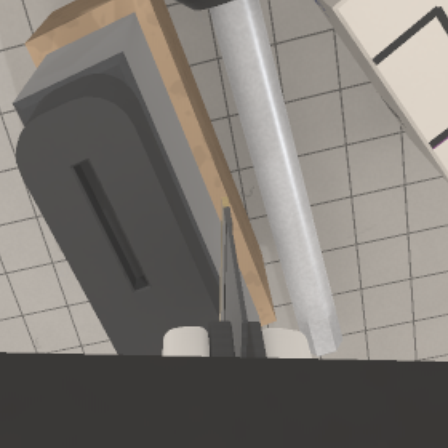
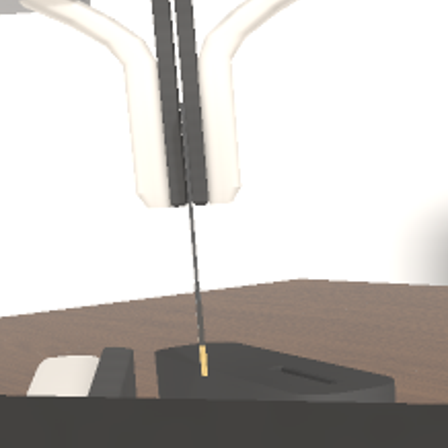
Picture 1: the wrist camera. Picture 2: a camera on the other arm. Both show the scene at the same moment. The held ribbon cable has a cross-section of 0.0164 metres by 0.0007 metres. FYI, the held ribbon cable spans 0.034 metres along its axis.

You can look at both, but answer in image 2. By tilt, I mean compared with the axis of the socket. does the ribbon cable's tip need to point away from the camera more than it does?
no

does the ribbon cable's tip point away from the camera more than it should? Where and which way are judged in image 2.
yes

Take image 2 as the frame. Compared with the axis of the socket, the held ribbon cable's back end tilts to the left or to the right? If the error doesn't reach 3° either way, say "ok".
ok

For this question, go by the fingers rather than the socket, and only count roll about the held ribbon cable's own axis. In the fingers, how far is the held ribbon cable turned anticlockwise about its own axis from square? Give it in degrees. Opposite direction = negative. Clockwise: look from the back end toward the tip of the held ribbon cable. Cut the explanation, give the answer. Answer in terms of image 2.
+2

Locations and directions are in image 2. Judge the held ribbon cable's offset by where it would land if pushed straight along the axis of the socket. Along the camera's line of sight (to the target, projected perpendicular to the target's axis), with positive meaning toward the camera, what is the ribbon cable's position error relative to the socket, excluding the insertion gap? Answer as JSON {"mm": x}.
{"mm": -2.9}

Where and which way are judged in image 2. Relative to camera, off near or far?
Far

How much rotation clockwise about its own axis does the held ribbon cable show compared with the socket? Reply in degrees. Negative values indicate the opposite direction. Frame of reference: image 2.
+22

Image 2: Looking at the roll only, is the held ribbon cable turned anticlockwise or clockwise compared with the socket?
clockwise
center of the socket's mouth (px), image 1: [112, 229]
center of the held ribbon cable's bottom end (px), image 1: [223, 262]
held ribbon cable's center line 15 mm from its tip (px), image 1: [229, 313]
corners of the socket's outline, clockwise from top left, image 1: [72, 167], [87, 161], [148, 286], [134, 291]
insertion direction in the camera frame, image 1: [0.02, -0.57, 0.82]
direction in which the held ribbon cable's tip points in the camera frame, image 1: [0.03, -0.51, 0.86]
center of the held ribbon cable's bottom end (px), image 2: [203, 362]
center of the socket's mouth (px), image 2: [304, 374]
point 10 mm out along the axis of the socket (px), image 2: [299, 301]
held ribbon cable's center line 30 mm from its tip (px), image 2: [184, 138]
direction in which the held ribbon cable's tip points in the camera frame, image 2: [0.06, 0.95, 0.31]
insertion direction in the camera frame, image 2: [0.07, 0.97, 0.25]
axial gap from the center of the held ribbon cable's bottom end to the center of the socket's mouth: 2.2 mm
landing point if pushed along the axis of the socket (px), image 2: [204, 378]
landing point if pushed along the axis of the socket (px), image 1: [222, 255]

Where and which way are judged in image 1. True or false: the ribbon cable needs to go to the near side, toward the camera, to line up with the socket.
True

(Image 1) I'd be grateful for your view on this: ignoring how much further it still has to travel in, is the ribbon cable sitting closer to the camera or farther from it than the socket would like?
farther
